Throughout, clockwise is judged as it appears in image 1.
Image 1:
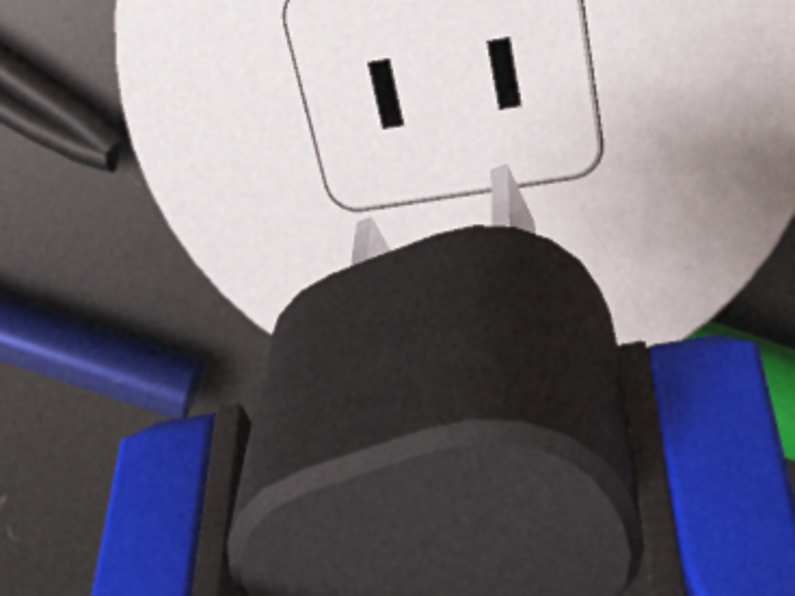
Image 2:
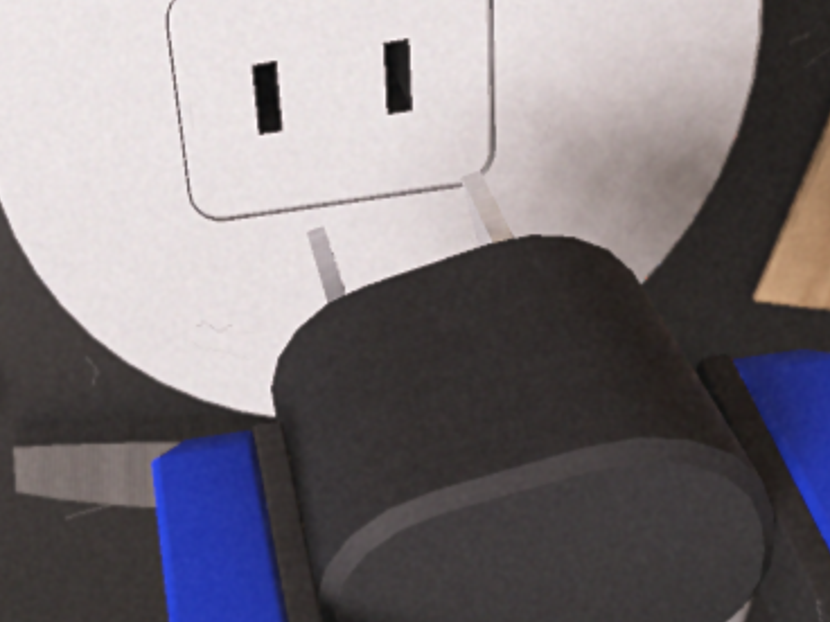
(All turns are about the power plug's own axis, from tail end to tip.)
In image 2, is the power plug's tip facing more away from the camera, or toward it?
Away
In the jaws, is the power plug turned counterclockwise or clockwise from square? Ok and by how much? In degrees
Counterclockwise, 12.3°
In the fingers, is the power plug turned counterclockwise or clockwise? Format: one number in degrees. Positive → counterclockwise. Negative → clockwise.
12.3
